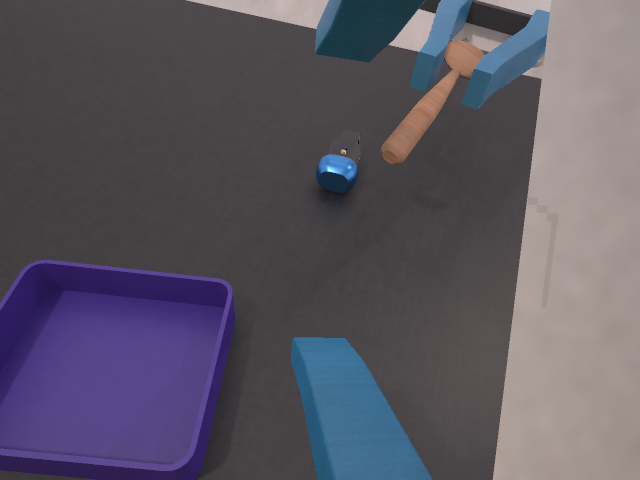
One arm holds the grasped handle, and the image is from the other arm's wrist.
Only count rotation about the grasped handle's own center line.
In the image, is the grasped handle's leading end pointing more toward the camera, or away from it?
Toward

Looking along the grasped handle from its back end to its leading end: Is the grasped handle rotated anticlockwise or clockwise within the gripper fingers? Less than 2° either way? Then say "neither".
Anticlockwise
